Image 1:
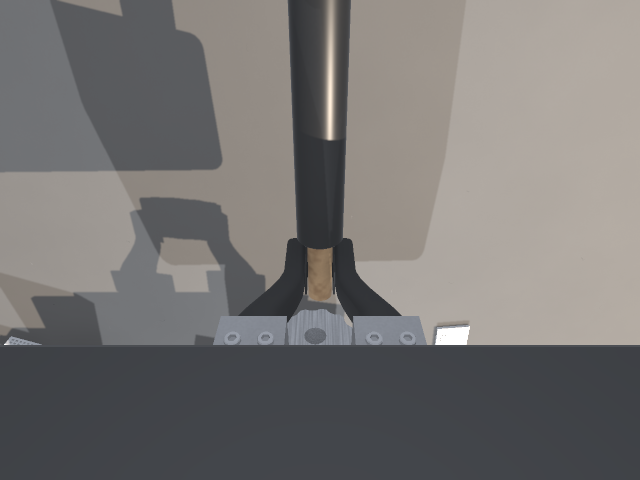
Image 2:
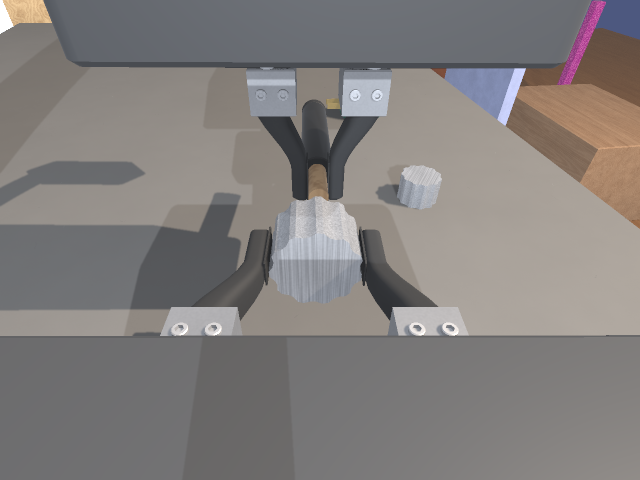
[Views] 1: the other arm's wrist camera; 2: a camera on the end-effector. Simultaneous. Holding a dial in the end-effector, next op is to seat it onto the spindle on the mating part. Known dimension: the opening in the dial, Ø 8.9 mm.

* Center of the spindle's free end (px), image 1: (320, 293)
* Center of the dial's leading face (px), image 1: (315, 335)
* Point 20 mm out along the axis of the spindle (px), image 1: (320, 332)
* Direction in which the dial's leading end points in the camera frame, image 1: [0.00, -0.84, -0.54]
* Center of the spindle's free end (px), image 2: (318, 197)
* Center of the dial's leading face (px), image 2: (315, 232)
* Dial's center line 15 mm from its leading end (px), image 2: (315, 257)
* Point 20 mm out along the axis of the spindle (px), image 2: (319, 224)
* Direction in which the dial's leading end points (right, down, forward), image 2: [-0.03, -0.61, 0.79]
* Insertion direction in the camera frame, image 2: [-0.03, -0.60, 0.80]
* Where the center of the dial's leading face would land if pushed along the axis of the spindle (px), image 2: (313, 200)
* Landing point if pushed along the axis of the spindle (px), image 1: (314, 290)
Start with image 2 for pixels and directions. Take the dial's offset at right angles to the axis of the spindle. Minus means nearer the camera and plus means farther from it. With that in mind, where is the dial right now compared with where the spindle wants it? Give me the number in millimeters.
+1.2 mm
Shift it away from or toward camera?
Toward
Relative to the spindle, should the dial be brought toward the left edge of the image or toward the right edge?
It should be brought toward the right edge.
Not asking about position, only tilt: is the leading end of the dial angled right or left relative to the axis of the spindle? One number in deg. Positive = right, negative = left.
0
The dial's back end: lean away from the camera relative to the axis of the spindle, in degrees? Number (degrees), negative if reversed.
1
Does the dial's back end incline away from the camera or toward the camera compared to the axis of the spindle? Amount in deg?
1° away
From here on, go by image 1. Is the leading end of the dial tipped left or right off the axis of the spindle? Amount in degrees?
0°
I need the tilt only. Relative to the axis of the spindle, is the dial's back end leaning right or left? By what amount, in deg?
0°
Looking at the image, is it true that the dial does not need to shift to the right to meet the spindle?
No
